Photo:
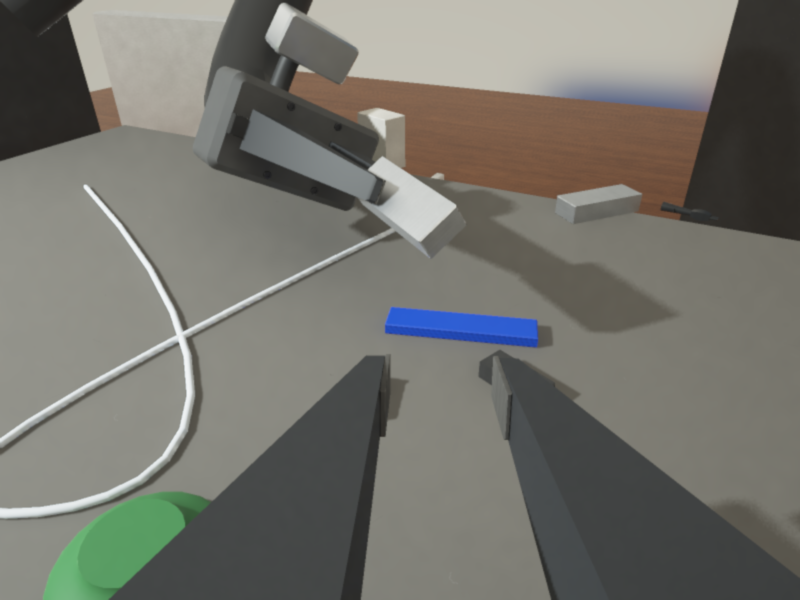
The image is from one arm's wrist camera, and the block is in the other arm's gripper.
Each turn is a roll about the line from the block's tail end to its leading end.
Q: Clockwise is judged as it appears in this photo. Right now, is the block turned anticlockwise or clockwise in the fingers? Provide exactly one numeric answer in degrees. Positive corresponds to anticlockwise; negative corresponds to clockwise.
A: -27
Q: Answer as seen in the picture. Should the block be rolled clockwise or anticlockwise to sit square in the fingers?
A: anticlockwise
